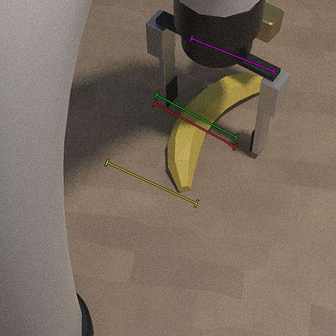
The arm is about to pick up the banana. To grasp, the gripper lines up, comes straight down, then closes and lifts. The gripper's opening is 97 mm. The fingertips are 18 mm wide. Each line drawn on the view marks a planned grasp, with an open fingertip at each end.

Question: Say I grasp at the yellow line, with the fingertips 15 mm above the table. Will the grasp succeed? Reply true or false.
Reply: false
